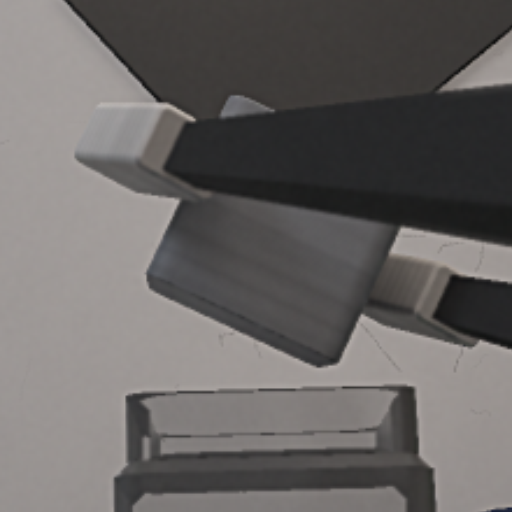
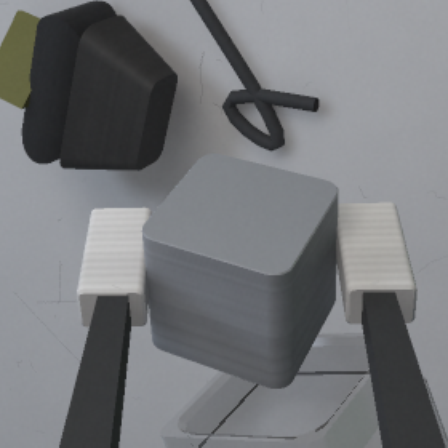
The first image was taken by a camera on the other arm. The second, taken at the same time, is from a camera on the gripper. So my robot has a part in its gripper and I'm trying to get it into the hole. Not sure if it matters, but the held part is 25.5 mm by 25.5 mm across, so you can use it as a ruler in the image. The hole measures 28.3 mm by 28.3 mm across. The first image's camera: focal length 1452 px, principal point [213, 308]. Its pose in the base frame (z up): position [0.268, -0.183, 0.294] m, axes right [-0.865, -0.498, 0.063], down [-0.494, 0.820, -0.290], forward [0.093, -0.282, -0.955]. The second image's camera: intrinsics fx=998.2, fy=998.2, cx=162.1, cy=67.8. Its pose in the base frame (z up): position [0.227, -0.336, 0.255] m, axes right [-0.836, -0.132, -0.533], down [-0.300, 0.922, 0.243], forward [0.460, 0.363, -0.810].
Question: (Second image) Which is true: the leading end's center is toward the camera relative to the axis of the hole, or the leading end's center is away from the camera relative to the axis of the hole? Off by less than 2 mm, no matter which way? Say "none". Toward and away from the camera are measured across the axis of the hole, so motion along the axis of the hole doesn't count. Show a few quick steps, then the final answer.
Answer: The second image: leading end at [245, 319], hole at [281, 382]
The first image: leading end at [237, 324], hole at [267, 413]
Let g be the gap along the axis, d the offset away from the second image's camera, and s the offset to the right in the second image
s ≈ -1.9 mm
In the second image it looks 11.9 mm out along the axis: 0.91 g + 0.42 d = 11.9
In the first image it looks -3.4 mm across the axis (right is positive): -0.67 d + 0.74 s = -3.4
Solving: g = 11.7 mm, d = 3.0 mm
So: away
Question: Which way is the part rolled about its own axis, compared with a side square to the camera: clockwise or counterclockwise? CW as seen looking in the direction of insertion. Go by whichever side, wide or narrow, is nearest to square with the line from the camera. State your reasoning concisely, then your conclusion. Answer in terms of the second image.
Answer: Across its leading end, its midline runs from [180, 298] to [314, 341]
Square to the camera, that would run from [172, 320] to [319, 318]
So it's rolled about 25° clockwise
So: clockwise
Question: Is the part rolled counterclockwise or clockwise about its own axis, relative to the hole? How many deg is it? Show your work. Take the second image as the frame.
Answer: Across its leading end, its midline runs from [180, 298] to [314, 341]
Matched to the hole, that would run from [183, 294] to [312, 345]
So it's rolled about 5° counterclockwise
So: 5 degrees counterclockwise
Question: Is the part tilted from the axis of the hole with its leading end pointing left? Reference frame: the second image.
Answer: yes
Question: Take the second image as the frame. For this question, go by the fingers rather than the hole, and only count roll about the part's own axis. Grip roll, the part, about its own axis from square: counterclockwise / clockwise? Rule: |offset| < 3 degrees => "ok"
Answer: clockwise
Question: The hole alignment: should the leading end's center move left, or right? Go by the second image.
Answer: right
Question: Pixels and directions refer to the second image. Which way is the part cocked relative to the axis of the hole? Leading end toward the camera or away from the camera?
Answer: away
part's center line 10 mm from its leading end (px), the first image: [270, 252]
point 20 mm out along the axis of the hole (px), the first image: [262, 258]
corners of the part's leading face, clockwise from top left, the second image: [211, 255], [340, 293], [285, 395], [145, 345]
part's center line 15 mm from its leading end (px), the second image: [243, 252]
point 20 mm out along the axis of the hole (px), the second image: [241, 277]
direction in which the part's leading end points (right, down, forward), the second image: [0.06, 0.87, 0.49]
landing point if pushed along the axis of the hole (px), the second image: [268, 379]
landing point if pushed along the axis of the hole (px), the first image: [240, 416]
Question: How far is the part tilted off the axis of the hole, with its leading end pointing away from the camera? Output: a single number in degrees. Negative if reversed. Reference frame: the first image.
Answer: 9
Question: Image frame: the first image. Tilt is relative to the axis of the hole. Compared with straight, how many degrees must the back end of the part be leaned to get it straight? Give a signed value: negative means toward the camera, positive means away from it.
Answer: +9°
